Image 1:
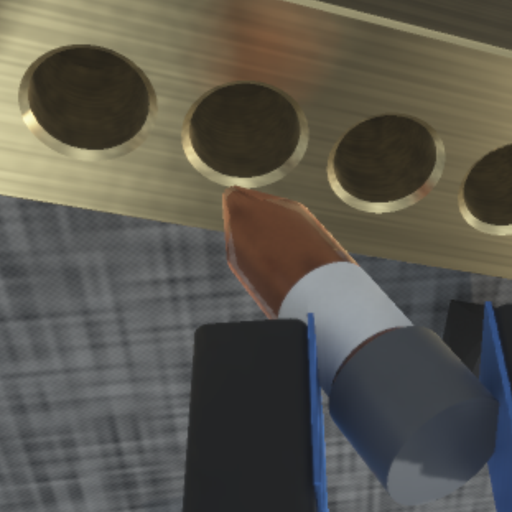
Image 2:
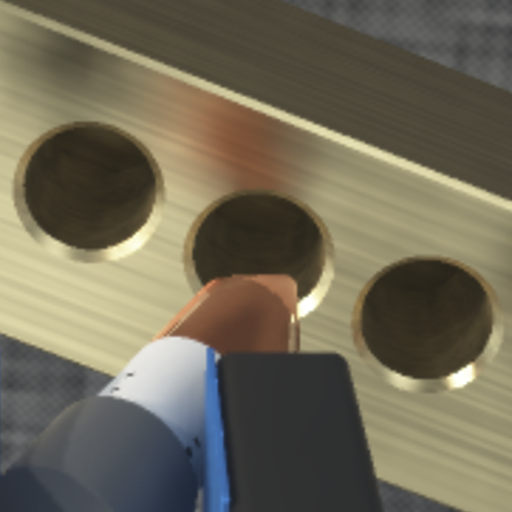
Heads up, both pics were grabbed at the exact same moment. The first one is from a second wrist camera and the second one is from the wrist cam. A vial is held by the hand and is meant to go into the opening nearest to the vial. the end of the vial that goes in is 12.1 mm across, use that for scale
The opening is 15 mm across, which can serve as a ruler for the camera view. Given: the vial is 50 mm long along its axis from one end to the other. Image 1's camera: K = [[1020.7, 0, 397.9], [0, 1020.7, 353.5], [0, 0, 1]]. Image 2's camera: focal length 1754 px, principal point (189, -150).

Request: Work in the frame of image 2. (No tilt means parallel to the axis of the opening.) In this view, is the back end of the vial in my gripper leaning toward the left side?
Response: Yes
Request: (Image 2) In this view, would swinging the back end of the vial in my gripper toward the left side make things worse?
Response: Yes
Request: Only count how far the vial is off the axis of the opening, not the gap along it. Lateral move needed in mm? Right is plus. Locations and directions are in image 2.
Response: -2.8 mm
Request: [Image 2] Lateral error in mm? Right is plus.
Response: 2.8 mm
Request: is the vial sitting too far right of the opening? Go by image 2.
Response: yes
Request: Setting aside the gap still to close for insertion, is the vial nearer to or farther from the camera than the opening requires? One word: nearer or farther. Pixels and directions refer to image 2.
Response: nearer
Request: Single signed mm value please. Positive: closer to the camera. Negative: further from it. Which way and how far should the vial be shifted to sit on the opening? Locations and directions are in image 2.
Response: -1.9
